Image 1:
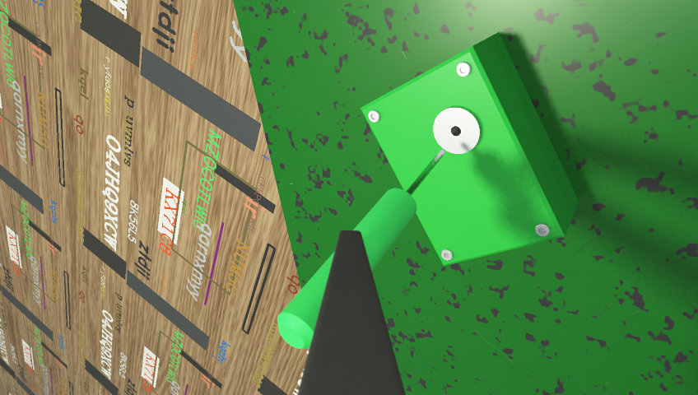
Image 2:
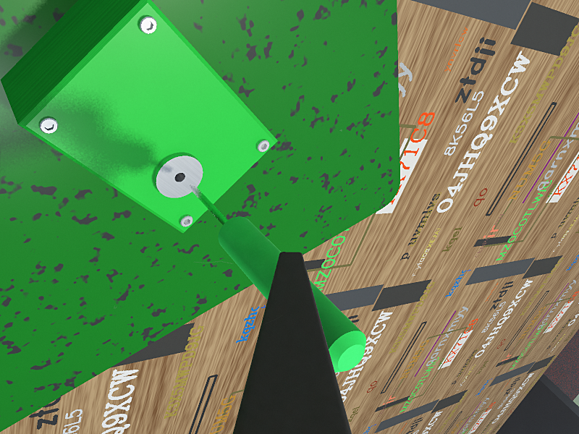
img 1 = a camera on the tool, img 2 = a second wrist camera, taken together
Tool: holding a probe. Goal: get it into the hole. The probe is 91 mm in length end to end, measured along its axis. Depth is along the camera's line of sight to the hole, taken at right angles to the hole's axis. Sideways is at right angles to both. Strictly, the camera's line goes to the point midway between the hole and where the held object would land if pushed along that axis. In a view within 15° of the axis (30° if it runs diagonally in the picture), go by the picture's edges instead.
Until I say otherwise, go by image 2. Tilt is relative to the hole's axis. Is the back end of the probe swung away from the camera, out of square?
No
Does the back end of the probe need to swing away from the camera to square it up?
Yes
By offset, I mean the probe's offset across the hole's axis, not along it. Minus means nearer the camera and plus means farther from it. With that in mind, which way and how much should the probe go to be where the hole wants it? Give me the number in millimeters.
+3 mm
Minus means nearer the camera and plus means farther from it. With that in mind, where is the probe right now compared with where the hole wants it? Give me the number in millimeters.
-3 mm
